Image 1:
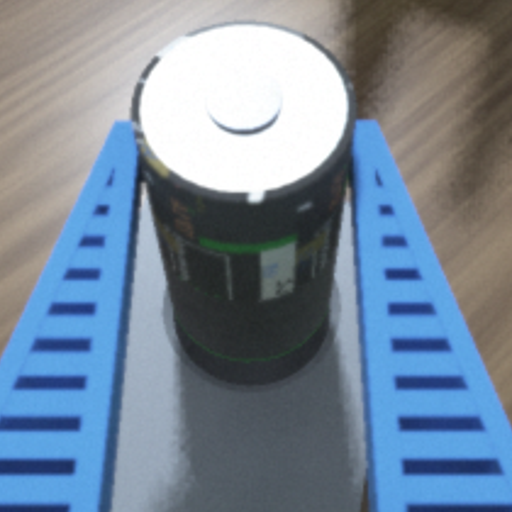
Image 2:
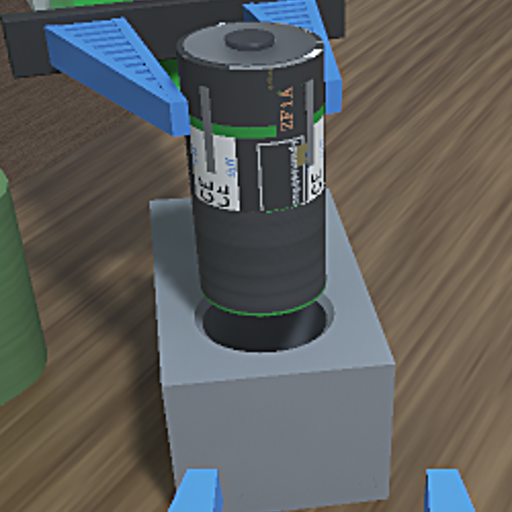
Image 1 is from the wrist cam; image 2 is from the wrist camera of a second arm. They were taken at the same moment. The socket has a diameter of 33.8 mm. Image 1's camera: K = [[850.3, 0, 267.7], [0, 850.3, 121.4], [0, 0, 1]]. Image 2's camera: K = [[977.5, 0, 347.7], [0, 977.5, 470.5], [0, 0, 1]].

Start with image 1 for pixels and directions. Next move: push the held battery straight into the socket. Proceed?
Yes. It's lined up and straight, so guide it straight in.
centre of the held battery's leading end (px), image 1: [250, 283]
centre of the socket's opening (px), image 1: [251, 303]
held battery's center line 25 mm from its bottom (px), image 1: [248, 223]
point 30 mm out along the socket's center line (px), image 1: [249, 235]
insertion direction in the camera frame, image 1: [0.00, 0.59, 0.81]
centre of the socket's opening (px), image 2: [264, 313]
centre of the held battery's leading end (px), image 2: [263, 283]
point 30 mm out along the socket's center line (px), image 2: [259, 209]
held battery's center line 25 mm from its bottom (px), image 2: [258, 194]
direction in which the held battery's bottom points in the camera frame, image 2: [-0.01, 0.76, 0.65]
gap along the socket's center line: 9.2 mm
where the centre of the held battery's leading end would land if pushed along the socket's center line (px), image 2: [265, 313]
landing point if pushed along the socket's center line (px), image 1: [251, 302]
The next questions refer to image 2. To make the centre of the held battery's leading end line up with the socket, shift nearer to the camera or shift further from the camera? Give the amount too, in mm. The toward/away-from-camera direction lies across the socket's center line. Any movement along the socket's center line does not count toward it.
0.4 mm further
